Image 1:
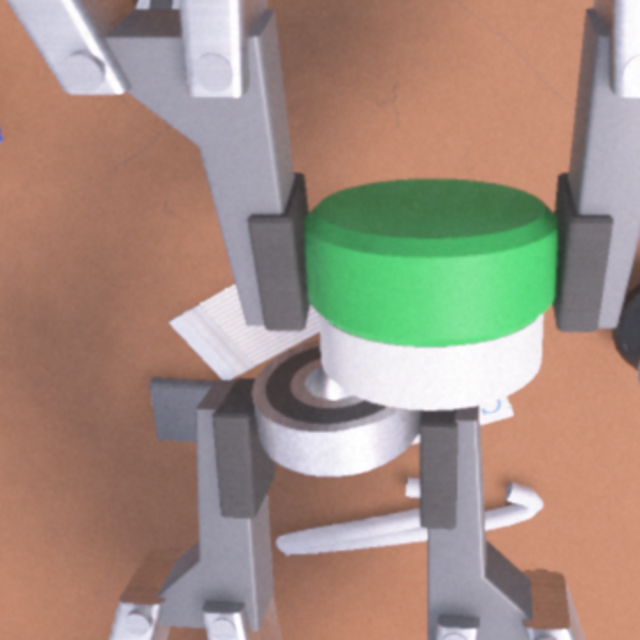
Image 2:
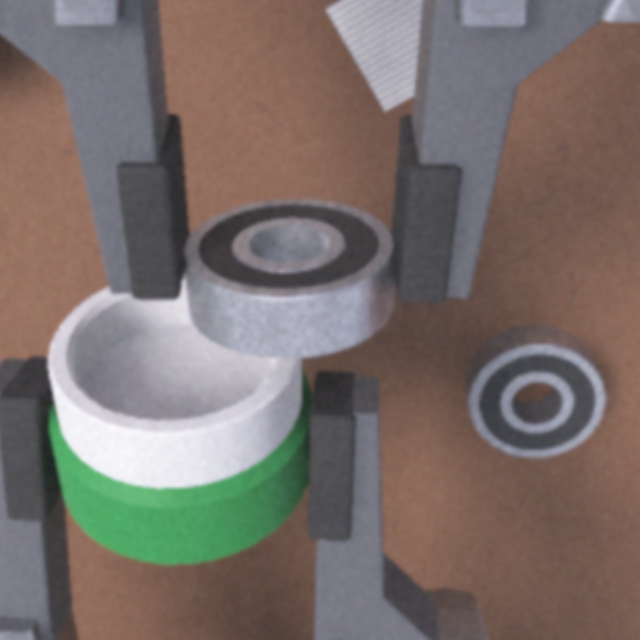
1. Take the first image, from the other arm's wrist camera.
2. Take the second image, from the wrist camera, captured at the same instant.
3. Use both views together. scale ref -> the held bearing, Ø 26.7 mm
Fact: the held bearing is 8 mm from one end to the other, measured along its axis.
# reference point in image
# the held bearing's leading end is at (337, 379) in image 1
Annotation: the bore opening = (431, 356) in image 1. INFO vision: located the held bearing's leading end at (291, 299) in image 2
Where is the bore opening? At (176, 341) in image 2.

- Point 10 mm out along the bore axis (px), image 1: (431, 413)
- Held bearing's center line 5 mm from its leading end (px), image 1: (340, 405)
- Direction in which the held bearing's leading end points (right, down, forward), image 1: [-0.05, -0.90, -0.44]
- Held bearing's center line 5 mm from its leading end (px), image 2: (289, 265)
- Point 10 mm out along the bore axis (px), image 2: (170, 281)
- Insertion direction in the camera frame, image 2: [0.02, 0.83, 0.56]
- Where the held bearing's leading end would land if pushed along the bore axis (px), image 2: (291, 332)
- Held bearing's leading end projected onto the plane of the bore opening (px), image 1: (335, 347)

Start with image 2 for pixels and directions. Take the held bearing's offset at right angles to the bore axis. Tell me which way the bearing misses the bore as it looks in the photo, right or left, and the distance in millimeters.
Right, 15 millimeters

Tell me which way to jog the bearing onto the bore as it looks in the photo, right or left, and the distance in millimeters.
Left, 15 millimeters

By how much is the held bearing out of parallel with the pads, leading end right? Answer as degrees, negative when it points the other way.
2

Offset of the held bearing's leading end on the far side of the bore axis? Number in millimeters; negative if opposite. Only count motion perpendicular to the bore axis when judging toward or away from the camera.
0

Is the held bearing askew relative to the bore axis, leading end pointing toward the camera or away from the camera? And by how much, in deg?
Toward, 7°

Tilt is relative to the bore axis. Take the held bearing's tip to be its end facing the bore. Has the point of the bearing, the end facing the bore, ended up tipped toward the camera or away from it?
Toward the camera
